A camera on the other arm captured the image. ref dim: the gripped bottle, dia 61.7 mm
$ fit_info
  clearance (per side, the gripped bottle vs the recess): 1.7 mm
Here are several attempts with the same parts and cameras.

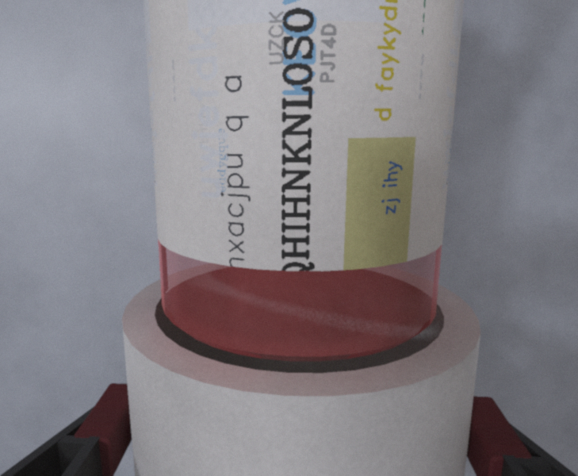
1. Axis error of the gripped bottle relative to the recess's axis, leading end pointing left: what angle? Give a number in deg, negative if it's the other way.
0

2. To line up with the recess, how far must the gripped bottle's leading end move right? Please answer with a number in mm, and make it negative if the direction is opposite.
0.0

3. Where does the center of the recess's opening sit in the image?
(296, 301)

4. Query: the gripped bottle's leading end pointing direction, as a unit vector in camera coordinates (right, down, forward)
[0.01, 0.97, 0.24]

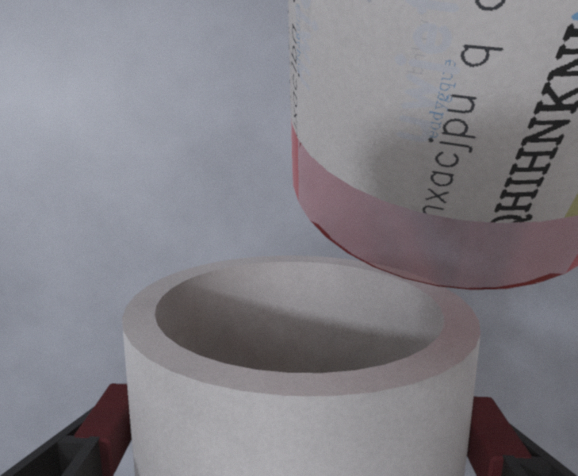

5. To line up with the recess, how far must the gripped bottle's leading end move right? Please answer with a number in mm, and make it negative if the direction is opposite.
-29.7

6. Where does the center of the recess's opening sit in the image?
(296, 301)

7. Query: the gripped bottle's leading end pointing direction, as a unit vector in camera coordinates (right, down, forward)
[0.07, 0.69, 0.72]

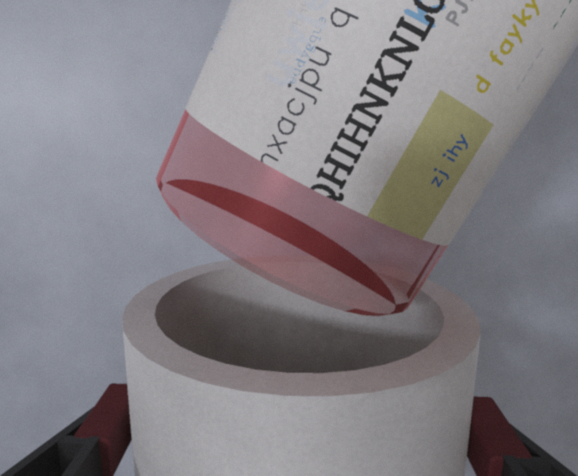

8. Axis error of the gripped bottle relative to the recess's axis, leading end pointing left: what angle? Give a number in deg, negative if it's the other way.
27

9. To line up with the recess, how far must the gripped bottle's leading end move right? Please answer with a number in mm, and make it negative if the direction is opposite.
3.5

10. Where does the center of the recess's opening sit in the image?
(296, 301)

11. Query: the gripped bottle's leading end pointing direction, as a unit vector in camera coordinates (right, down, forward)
[-0.44, 0.86, 0.27]

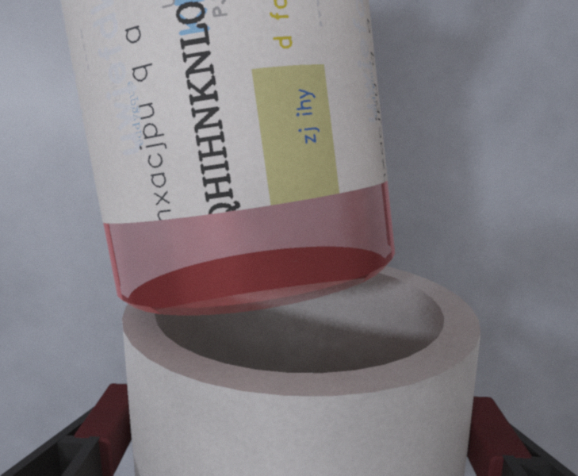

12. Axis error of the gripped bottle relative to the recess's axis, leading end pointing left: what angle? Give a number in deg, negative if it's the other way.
-8

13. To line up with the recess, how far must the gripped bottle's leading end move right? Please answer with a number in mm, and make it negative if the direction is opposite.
9.2

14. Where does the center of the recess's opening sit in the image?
(296, 301)

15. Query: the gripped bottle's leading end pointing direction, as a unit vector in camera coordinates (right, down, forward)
[0.14, 0.98, 0.14]

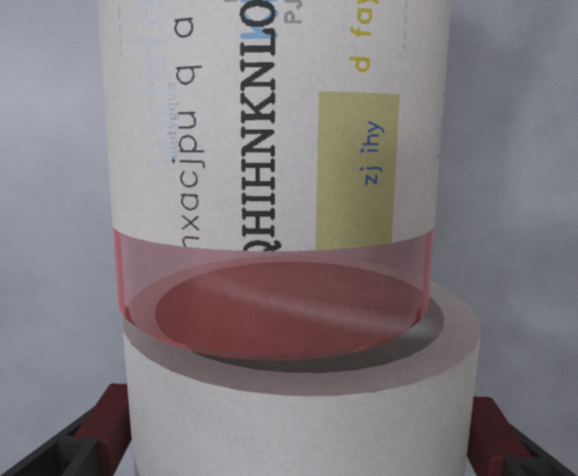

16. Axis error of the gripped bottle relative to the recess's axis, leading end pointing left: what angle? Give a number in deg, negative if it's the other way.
0

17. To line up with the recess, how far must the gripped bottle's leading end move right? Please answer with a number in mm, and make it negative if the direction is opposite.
5.4

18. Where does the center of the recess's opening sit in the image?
(296, 301)

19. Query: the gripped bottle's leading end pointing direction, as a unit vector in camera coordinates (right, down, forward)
[0.00, 0.98, 0.20]

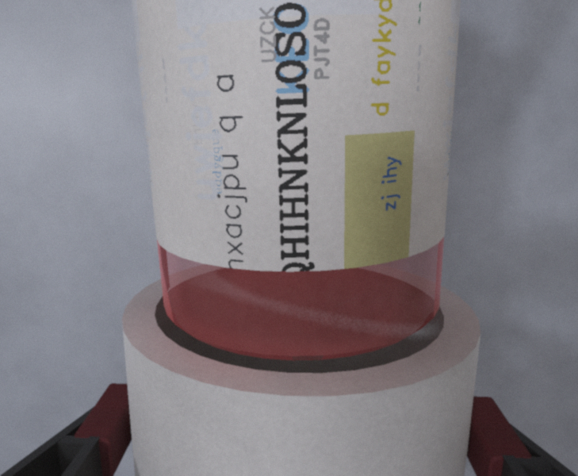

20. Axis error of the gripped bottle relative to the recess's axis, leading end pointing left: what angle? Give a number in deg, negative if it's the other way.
-2

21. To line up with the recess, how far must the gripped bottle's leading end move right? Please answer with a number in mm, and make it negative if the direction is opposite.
-0.5

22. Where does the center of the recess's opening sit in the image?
(296, 301)

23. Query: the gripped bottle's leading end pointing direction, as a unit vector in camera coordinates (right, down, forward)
[0.04, 0.96, 0.27]
